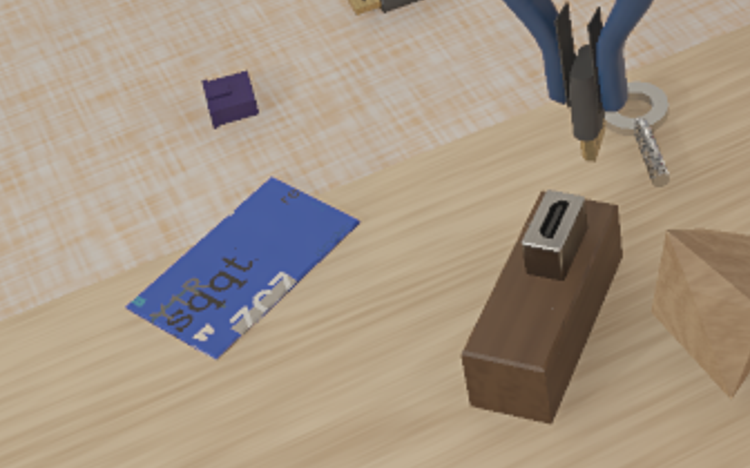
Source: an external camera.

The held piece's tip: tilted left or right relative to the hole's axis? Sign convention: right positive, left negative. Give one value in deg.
-1
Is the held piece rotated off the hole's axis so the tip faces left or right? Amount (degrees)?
left, 1°
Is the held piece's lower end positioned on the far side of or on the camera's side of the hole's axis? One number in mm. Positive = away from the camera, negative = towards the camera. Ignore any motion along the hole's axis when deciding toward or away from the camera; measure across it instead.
15.3
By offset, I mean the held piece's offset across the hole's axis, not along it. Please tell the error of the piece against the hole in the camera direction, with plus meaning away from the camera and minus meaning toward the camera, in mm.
+15.3 mm
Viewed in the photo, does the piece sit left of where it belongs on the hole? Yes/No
No
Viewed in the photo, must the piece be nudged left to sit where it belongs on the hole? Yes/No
Yes
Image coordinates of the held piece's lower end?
(593, 145)
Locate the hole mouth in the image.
(553, 218)
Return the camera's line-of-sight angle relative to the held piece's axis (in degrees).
48°
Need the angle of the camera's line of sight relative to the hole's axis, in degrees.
44°
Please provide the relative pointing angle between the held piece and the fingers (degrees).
2°
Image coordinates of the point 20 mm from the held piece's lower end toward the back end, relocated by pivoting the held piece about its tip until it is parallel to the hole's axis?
(587, 92)
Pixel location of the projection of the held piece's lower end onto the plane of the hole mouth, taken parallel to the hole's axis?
(596, 173)
